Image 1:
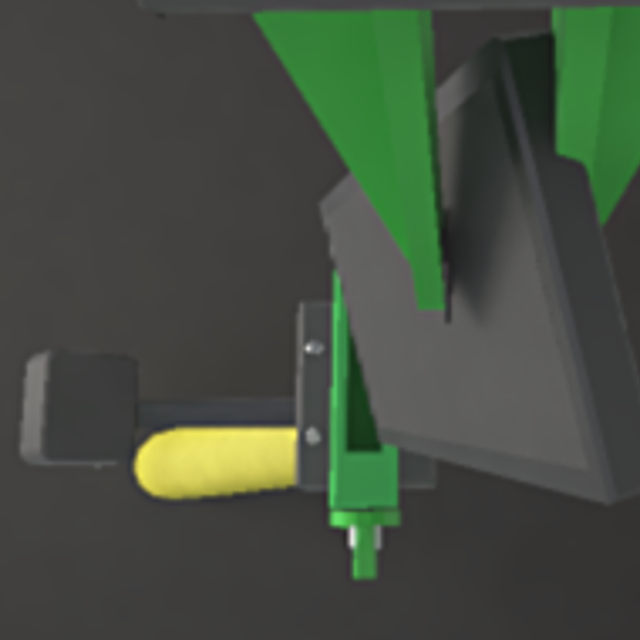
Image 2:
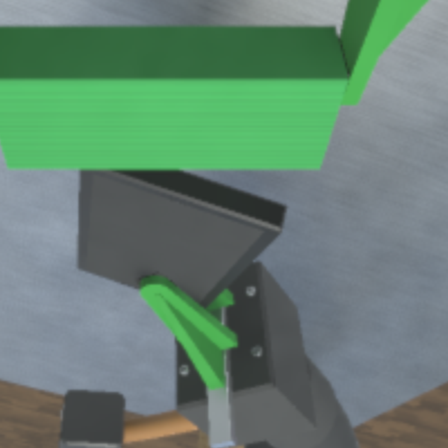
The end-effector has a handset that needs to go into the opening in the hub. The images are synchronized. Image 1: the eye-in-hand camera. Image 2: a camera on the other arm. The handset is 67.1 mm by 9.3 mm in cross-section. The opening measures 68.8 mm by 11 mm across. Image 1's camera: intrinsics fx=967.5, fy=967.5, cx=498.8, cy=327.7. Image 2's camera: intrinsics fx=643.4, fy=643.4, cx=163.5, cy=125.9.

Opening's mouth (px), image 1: [365, 335]
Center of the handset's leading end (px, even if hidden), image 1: [365, 320]
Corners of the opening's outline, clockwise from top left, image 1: [348, 222], [385, 223], [383, 452], [344, 453]
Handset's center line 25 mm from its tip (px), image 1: [387, 314]
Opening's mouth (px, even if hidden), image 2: [184, 145]
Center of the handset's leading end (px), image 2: [184, 184]
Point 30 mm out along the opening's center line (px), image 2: [181, 201]
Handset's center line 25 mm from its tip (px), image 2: [173, 209]
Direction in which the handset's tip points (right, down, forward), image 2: [0.13, -0.44, -0.89]
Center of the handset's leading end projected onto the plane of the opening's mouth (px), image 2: [186, 145]
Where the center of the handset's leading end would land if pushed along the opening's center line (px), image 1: [365, 333]

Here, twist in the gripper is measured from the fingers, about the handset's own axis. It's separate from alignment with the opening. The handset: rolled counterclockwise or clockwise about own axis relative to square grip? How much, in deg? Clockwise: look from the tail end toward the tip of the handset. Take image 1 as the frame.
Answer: 14.1° counterclockwise

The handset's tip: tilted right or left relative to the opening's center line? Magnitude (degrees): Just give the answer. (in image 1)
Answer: 13.2° left

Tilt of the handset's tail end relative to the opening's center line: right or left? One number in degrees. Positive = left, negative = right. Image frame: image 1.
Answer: -13.2

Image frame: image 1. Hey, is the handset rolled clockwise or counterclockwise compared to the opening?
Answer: Counterclockwise

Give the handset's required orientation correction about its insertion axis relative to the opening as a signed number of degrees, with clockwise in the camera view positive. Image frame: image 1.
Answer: 16.2°

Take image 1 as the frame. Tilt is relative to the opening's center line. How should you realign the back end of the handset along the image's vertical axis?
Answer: Tilt it up

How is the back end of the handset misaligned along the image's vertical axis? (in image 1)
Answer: Tilted down
